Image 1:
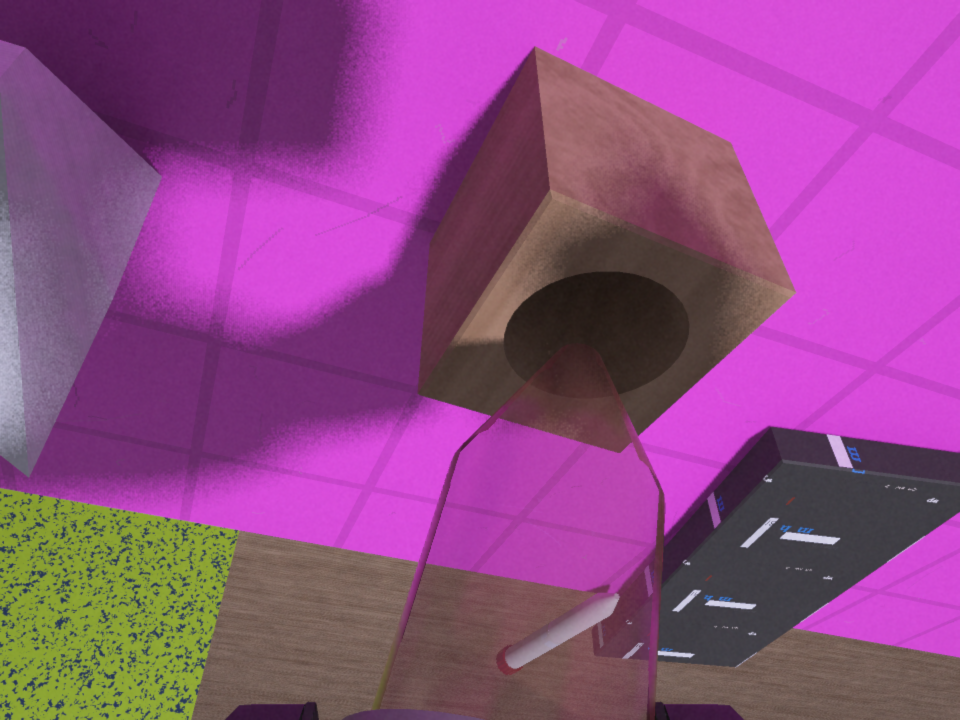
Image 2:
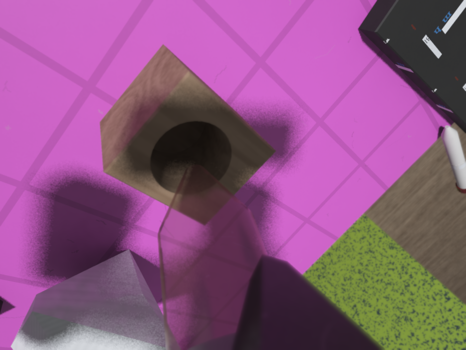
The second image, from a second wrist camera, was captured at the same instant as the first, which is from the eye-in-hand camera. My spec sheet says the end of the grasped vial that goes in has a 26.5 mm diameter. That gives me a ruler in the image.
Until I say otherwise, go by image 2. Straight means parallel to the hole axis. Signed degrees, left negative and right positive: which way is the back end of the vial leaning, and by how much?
-11°

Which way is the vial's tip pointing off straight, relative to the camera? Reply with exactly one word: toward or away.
toward

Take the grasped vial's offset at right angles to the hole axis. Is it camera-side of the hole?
No.

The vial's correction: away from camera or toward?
Toward the camera.

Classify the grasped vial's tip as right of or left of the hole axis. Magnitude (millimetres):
Left, 1.2 mm
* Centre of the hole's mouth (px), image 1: x=595, y=341
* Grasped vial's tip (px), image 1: x=578, y=359
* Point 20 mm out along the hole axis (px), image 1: x=611, y=453
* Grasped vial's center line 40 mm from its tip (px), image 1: x=530, y=619
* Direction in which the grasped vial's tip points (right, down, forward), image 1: [0.22, -0.69, 0.69]
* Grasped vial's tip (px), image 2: x=194, y=172
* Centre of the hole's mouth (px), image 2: x=192, y=160
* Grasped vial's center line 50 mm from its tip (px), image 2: x=228, y=331
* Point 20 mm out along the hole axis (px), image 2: x=211, y=194
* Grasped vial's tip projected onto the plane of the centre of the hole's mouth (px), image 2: x=192, y=167
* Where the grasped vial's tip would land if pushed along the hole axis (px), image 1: x=577, y=344
